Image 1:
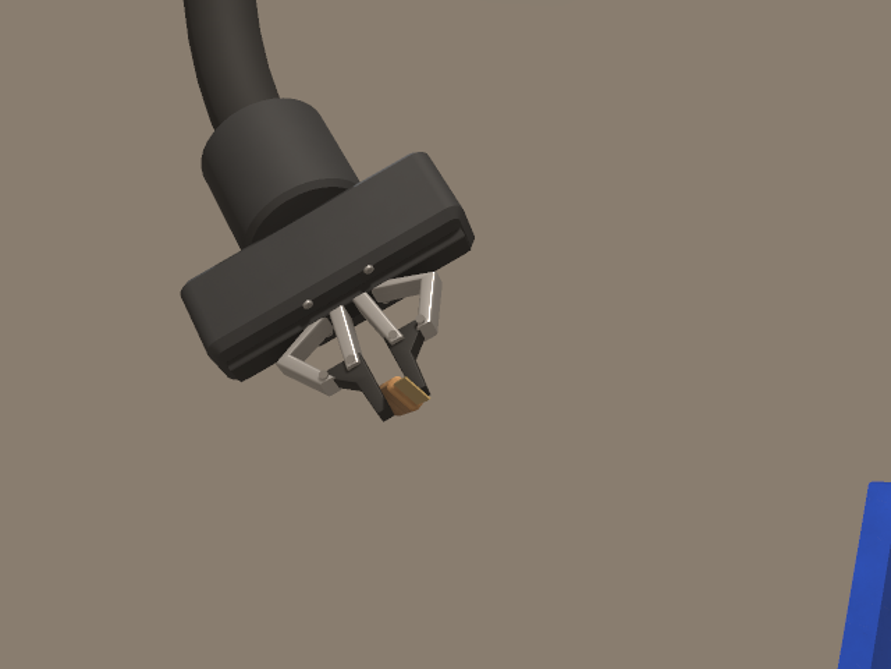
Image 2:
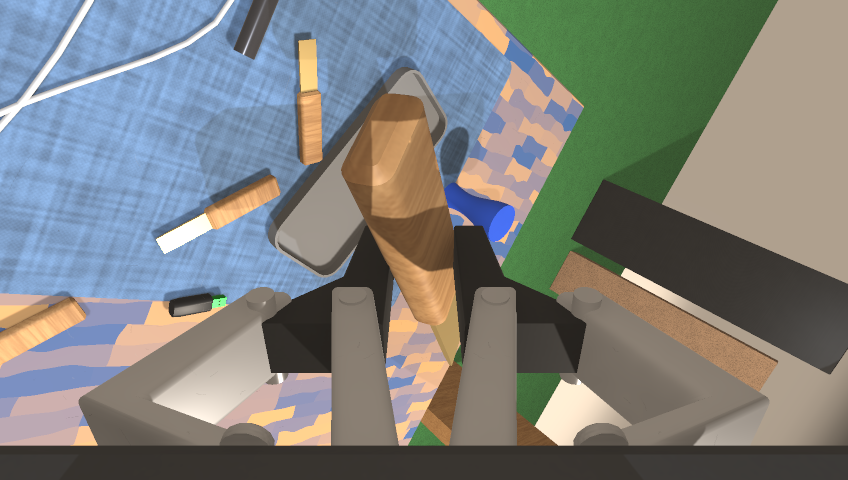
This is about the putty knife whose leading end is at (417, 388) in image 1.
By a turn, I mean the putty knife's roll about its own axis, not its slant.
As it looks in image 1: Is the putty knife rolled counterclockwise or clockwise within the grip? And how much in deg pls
counterclockwise, 19°
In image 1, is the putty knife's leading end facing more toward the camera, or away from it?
toward
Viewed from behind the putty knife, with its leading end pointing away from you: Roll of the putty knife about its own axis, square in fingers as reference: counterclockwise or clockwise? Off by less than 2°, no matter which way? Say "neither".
clockwise
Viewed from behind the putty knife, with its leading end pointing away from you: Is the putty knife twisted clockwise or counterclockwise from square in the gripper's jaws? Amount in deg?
clockwise, 19°
